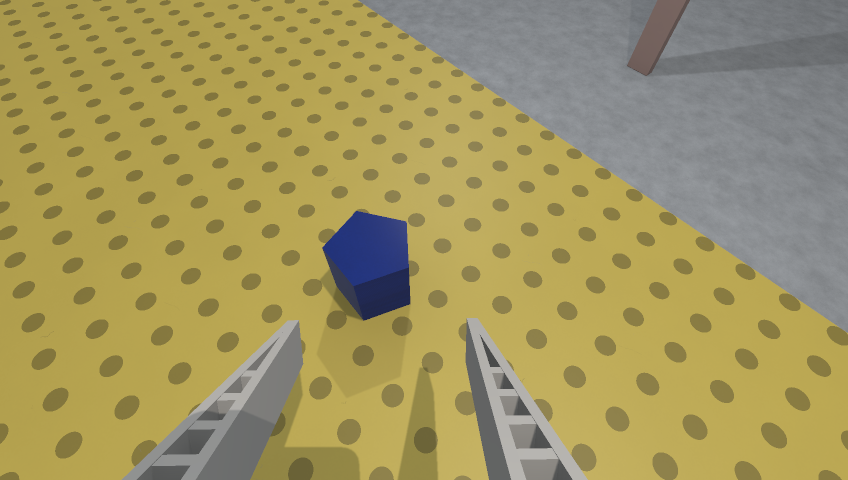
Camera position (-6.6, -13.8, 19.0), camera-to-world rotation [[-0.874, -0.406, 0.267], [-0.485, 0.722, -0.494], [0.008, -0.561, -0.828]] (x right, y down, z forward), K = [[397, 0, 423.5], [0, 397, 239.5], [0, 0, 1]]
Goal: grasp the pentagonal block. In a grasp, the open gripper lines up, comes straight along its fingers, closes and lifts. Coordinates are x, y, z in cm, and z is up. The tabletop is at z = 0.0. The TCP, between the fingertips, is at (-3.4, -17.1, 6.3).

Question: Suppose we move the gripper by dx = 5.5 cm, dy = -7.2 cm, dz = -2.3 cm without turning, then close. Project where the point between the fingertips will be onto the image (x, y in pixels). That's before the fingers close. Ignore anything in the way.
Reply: (370, 184)

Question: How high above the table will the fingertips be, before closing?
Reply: 4.0 cm

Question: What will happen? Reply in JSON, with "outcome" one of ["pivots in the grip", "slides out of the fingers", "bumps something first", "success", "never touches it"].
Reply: {"outcome": "never touches it"}

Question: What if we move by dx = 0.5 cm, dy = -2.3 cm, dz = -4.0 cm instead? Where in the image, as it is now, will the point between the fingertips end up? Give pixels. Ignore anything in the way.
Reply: (409, 324)
